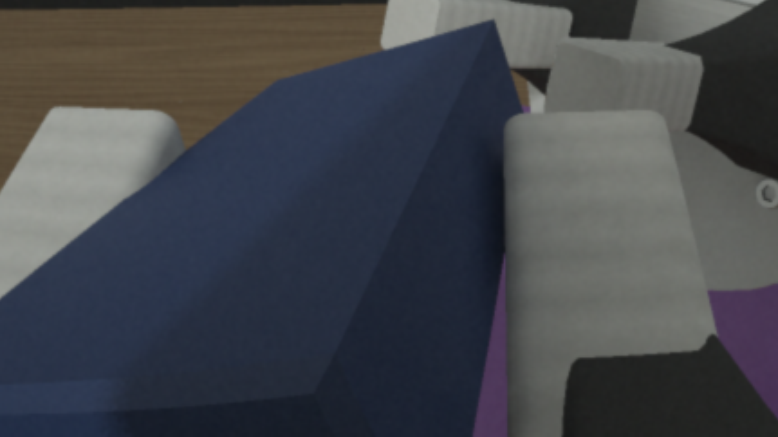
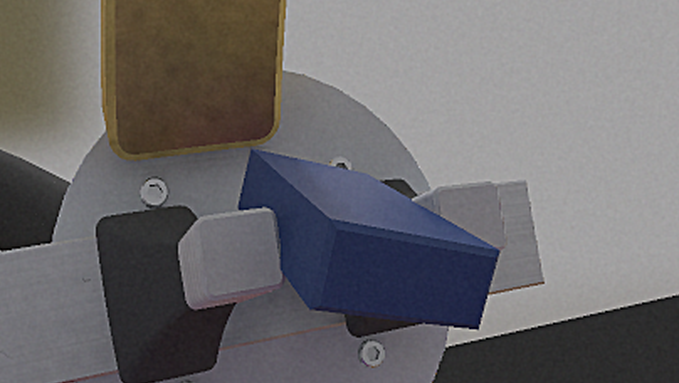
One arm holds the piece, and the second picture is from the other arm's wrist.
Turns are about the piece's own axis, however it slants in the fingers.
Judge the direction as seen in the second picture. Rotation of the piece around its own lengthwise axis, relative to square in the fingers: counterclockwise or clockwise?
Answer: clockwise

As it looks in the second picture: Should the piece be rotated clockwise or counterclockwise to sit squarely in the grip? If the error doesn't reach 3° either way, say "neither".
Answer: counterclockwise

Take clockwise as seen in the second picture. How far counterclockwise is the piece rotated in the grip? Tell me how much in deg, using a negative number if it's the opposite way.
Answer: -16
